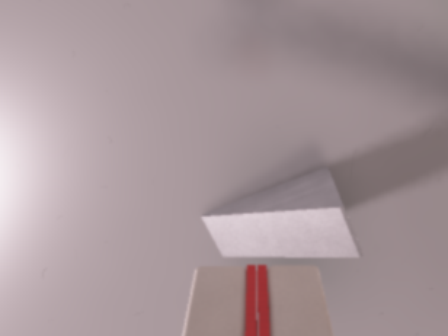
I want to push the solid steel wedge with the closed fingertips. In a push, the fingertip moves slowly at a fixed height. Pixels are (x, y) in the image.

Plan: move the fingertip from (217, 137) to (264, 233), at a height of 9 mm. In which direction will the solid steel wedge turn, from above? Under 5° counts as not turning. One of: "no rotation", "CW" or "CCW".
CCW

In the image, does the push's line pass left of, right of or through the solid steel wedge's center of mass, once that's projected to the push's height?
Left of it

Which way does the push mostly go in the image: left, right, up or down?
down
